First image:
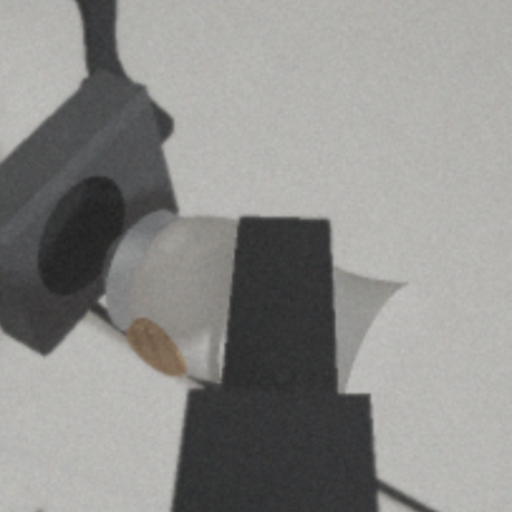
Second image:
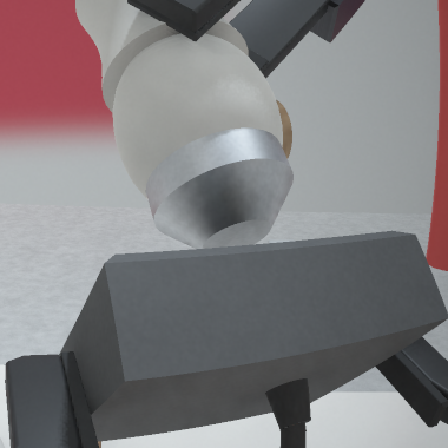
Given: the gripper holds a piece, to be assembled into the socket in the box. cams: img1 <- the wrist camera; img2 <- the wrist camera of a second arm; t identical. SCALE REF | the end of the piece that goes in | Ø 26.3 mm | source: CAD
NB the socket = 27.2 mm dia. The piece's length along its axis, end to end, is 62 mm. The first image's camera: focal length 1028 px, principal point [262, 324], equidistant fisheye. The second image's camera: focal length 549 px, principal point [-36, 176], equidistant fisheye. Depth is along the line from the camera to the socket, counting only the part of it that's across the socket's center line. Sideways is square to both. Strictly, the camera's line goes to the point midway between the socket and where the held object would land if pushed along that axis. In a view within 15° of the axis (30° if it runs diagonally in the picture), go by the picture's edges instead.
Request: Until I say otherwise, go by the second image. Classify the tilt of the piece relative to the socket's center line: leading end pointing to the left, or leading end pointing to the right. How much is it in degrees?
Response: 0 degrees
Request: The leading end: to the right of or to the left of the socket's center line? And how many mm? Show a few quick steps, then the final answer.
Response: Leading end at [237, 238], socket at [260, 289]
Gap along the axis ≈ 10.7 mm
Pushed straight in, it lands at [255, 295]
Its miss has a component of 6.6 px to the left
Scale that way ≈ 6.18 px/mm
Offset = 6.6 / 6.18 = 1.1 mm
Answer: Left, 1.1 mm
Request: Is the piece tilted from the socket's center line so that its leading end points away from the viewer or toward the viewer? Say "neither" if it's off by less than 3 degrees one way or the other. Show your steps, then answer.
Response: Leading end at [237, 238]
50 mm back along its center line: [157, 32]
If it were straight, that would be at [161, 43]
The difference has a component of 12.2 px toward the viewer
At about 3.32 px/mm, that's 12.2 / 3.32 = 3.7 mm
Its tail end leans asin(3.7 / 50) = 4° that way, so its leading end points away from the viewer
Answer: Away
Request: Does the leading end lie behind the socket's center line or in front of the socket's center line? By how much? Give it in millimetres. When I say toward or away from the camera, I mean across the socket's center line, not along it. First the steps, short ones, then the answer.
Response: The second image: leading end at [237, 238], socket at [260, 289]
The first image: leading end at [122, 261], socket at [82, 236]
Let g be the gap along the axis, d the offset away from the second image's camera, and s the offset to the right in the second image
s ≈ -1.1 mm
In the second image it looks 9.5 mm out along the axis: 0.94 g - 0.33 d = 9.5
In the first image it looks 1.2 mm across the axis (down is positive): 0.89 d + 0.46 s = 1.2
Solving: g = 10.8 mm, d = 1.9 mm
Answer: Behind, 1.9 mm
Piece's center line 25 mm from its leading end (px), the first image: [218, 300]
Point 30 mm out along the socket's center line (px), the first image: [193, 289]
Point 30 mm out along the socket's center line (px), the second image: [208, 142]
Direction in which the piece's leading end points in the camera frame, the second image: [0.07, 0.83, -0.55]
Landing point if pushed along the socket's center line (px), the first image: [84, 243]
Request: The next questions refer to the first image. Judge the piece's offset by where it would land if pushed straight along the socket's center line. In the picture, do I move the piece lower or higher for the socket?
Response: Move it higher in the picture.
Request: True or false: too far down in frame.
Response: True
